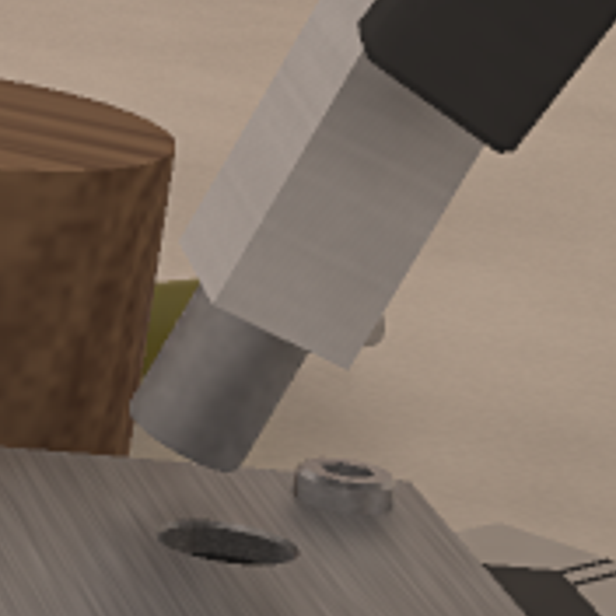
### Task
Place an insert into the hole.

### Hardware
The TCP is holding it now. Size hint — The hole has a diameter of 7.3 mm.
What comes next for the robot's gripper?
Swing the insert's top 21 degrees left, pivoting on its tip. Move the insert 3.2 mm right and 8.5 mm closer to the camera. Then guide it straight in.

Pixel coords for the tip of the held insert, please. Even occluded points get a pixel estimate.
(182, 439)

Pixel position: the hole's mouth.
(225, 542)

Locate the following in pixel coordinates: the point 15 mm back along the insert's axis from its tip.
(321, 204)

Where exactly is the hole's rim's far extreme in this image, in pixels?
(228, 524)

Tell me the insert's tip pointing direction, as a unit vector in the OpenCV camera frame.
[-0.45, 0.83, 0.33]

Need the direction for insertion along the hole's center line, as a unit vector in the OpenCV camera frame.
[-0.11, 0.94, 0.31]

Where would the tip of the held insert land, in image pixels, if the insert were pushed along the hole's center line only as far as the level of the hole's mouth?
(173, 491)

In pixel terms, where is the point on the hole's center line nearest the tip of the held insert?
(234, 488)

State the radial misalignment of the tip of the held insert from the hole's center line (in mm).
9.1
